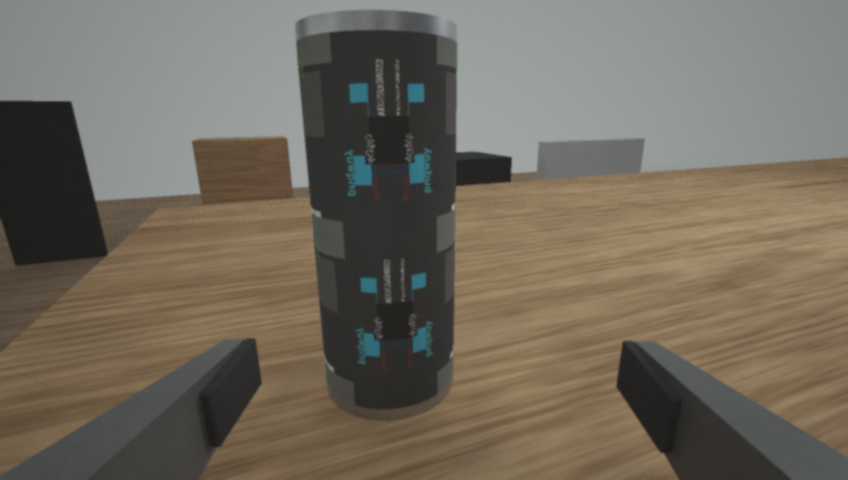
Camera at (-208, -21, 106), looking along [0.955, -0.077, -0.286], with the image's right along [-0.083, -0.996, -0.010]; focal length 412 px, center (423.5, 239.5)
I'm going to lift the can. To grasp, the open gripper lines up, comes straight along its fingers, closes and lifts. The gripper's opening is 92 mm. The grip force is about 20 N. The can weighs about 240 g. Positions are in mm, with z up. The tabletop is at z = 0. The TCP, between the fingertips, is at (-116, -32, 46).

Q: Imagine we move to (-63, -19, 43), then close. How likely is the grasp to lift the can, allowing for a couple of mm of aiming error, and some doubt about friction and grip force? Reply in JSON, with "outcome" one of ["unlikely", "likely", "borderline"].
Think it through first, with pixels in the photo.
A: Open fingertips: (268, 289) and (510, 289)
Their height above the table: 43 mm
Way in: clear.
The fingers overlap it by 20 mm from their tips.
Width at the pads: 50 mm
Once gripped, the pads press on it about 15° from head-on.
Weight: about 240 g
Center of mass: (385, 224)
The pads can hold that.
Answer: {"outcome": "likely"}
